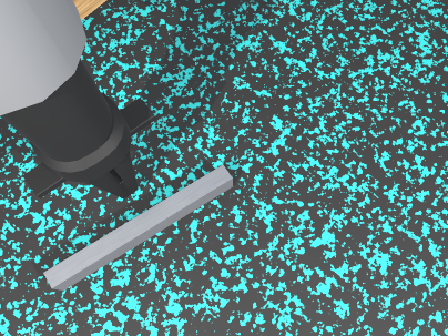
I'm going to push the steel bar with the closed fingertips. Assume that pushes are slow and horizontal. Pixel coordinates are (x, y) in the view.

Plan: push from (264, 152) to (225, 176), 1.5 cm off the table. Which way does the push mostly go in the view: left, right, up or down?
left

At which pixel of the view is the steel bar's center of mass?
(144, 226)

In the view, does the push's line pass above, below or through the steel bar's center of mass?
Through it

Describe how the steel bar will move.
It slides along with almost no turn.
